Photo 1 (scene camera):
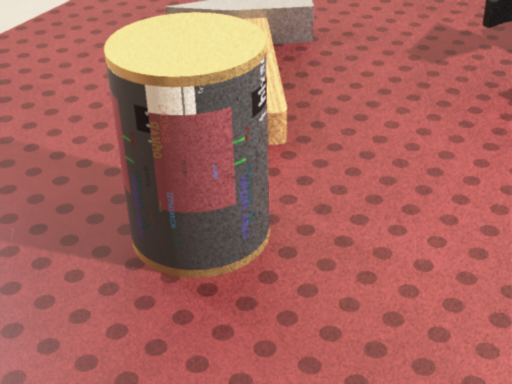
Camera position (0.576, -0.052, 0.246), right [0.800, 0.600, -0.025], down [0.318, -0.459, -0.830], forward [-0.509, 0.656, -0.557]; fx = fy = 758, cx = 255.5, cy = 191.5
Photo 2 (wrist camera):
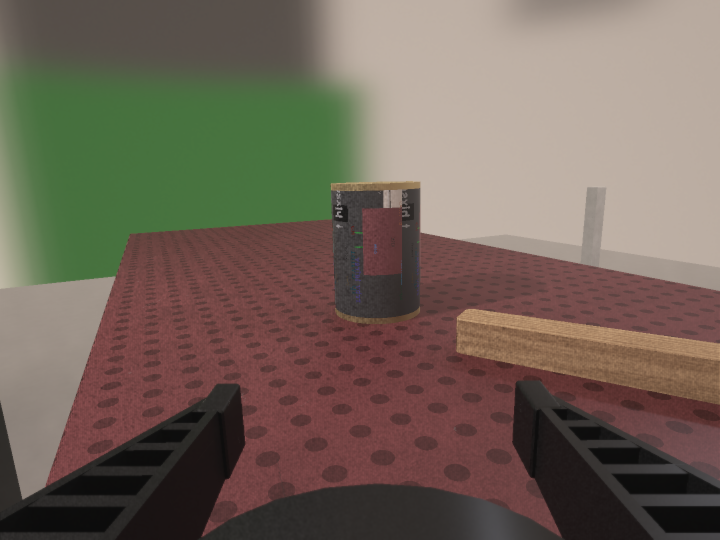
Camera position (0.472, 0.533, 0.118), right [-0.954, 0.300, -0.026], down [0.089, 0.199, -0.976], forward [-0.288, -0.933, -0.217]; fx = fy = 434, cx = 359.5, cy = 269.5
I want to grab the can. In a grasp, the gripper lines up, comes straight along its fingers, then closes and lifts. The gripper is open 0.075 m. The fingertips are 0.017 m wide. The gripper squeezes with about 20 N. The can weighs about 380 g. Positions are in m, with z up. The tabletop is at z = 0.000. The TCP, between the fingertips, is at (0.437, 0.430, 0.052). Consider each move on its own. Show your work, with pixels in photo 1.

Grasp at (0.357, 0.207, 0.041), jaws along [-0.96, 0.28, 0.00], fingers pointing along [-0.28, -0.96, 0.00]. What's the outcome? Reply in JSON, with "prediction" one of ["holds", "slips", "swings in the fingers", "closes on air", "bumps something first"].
Open fingertips: (189, 129) and (273, 187)
Their height above the table: 0.041 m
Way in: clear.
The fingers overlap it by 0.017 m from their tips.
They meet a corner or a slope.
That's too steep for friction to hold.
Answer: {"prediction": "slips"}

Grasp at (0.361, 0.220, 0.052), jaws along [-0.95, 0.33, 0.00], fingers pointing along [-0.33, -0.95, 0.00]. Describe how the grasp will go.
Open fingertips: (211, 103) and (291, 159)
Their height above the table: 0.052 m
Way in: clear.
The fingers overlap it by 0.004 m from their tips.
They meet a corner or a slope.
That's too steep for friction to hold.
Answer: It slips out as the fingers close.
